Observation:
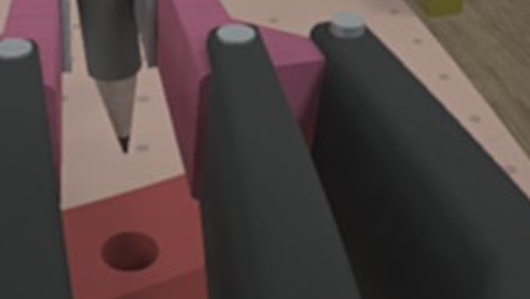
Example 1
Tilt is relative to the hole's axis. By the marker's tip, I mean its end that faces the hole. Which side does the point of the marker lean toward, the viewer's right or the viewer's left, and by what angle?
The viewer's right, 6°
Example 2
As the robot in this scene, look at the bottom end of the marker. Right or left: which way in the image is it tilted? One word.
right
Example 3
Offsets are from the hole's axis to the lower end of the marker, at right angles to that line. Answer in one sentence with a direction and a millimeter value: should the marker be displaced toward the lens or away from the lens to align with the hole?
It should be displaced 1.7 mm toward the lens.
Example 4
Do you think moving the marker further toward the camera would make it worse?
No
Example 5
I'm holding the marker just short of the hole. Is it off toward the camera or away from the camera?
It's off away from the camera.
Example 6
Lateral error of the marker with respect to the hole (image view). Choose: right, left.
Left
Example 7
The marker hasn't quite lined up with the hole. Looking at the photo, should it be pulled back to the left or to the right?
It should be pulled back to the right.
